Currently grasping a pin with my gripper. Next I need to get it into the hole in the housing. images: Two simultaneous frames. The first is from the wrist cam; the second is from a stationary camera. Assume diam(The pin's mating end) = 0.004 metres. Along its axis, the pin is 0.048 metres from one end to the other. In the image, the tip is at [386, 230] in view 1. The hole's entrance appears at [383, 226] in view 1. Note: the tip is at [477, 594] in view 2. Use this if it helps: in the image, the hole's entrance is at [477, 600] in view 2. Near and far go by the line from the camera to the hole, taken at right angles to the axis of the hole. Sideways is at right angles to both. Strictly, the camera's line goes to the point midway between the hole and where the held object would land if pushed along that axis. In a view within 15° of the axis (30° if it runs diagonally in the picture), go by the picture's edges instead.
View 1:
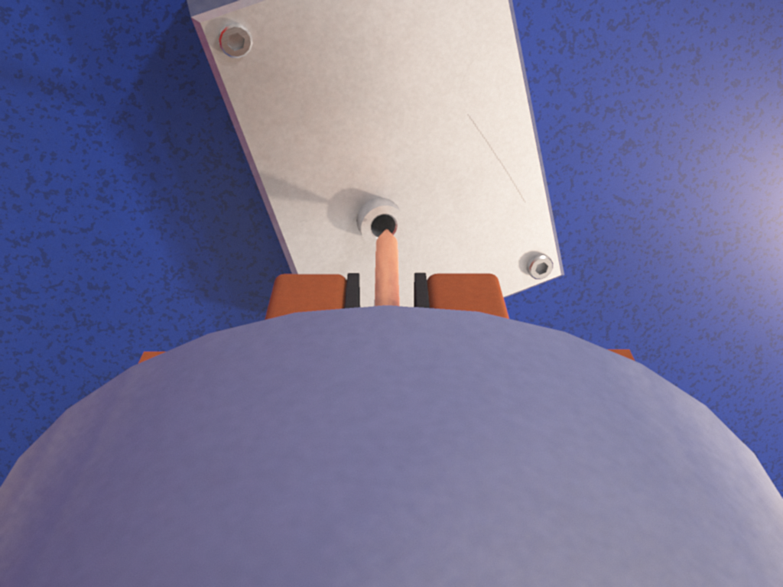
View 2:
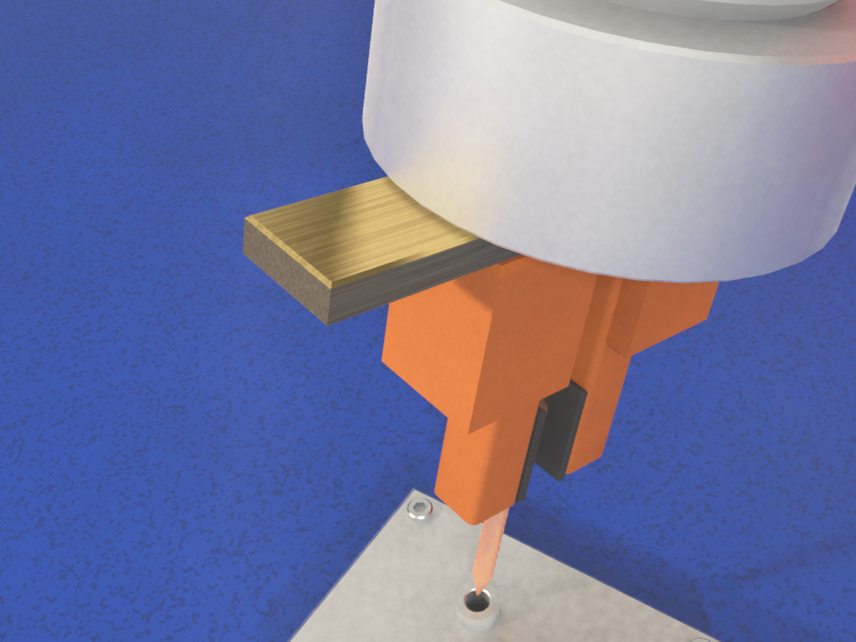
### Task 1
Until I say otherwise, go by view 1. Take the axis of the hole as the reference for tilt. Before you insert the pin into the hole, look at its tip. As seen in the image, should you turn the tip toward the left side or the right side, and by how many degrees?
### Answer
The left side, 12 degrees
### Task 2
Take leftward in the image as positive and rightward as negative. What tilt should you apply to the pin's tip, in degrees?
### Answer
12°
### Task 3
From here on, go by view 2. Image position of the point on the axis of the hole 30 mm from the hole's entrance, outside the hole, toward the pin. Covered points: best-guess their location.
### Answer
[471, 506]
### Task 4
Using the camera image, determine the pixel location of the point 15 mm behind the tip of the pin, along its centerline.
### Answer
[490, 540]
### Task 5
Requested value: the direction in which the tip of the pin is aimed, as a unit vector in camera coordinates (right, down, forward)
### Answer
[-0.13, 0.81, 0.57]
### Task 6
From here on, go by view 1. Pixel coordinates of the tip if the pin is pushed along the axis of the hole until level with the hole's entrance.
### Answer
[383, 225]
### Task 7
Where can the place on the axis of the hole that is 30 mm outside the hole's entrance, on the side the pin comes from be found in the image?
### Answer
[428, 301]
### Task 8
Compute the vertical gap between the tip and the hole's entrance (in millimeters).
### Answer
2.4 mm
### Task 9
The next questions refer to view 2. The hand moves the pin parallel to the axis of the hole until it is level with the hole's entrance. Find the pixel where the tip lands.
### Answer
[478, 600]
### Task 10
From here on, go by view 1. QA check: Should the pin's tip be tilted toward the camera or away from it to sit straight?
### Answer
The tip should be tilted 8° toward the camera.
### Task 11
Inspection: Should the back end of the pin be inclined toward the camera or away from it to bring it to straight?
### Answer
The back end should be inclined 8° away from the camera.
